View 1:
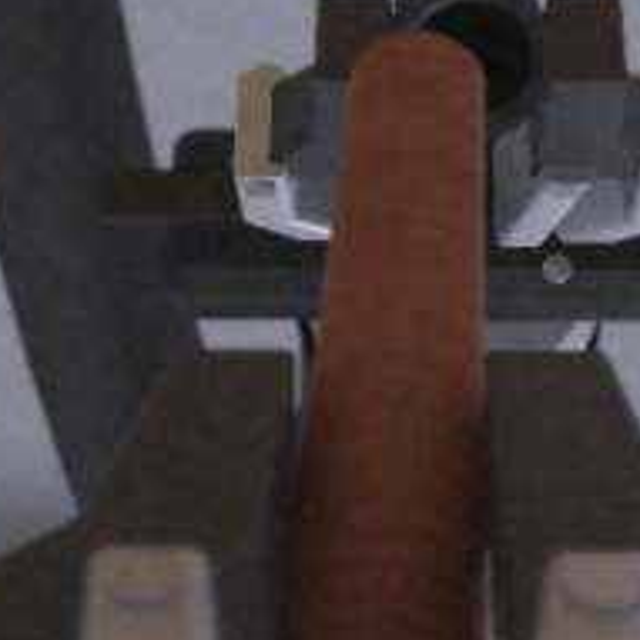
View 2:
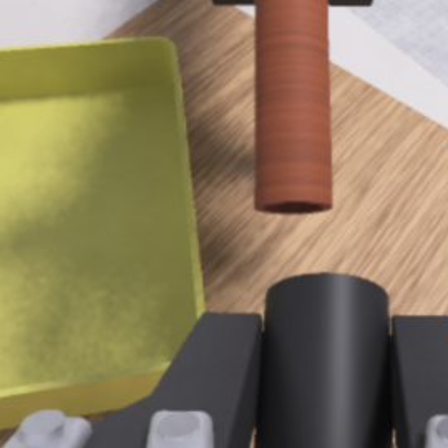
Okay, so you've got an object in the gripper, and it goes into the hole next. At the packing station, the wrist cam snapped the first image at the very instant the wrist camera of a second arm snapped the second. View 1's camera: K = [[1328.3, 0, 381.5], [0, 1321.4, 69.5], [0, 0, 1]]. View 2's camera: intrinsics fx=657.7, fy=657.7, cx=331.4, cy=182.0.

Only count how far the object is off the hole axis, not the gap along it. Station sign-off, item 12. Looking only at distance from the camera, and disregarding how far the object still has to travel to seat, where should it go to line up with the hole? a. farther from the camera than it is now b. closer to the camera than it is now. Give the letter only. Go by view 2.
b

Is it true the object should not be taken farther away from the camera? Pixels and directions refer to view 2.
Yes

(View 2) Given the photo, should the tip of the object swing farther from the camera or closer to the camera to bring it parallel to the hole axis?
closer

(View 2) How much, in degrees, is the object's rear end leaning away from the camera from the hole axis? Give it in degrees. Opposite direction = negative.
-21

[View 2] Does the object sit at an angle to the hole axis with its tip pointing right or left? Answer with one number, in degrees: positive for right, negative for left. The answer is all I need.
3

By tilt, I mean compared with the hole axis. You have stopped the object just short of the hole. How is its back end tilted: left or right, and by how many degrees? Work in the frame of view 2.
Left, 3°

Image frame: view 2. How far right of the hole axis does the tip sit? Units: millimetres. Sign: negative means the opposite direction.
-7

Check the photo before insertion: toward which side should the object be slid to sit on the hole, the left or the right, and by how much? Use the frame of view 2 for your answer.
The right, 7 mm
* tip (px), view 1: [417, 85]
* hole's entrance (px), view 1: [471, 62]
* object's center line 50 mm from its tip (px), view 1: [392, 465]
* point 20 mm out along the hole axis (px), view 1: [478, 109]
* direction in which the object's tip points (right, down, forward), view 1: [0.06, -0.60, 0.80]
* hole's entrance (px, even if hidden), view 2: [327, 299]
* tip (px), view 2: [293, 208]
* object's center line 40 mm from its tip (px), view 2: [291, 10]
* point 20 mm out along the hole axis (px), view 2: [329, 198]
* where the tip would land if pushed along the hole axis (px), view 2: [288, 305]
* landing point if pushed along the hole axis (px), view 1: [417, 41]
